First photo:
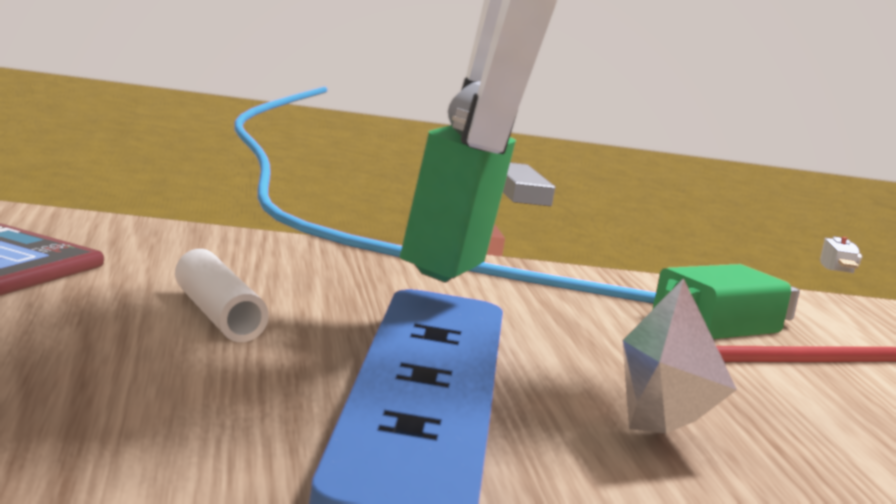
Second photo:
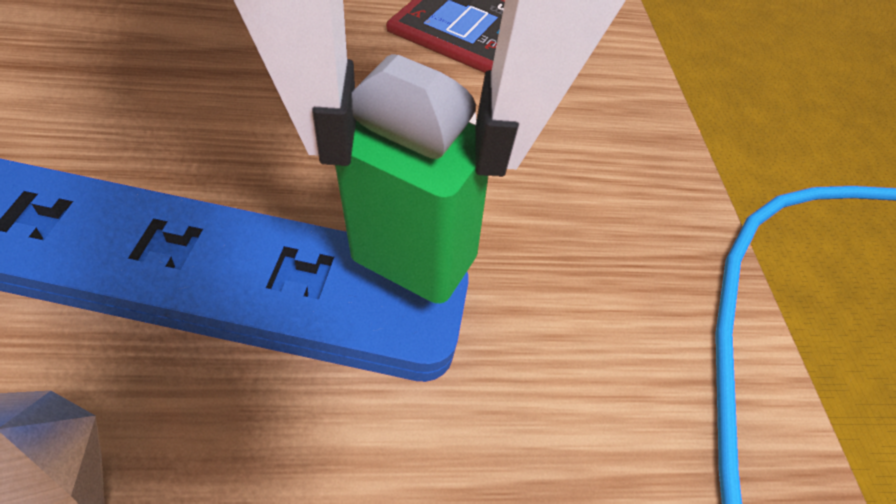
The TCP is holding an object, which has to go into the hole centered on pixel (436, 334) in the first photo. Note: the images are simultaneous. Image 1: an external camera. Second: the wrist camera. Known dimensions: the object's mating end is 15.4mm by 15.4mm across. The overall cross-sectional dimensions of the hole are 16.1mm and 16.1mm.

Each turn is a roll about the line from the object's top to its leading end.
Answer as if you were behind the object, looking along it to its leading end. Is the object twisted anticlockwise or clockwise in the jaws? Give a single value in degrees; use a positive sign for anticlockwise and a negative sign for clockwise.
-29
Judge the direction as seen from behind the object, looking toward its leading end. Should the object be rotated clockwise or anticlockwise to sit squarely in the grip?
Anticlockwise
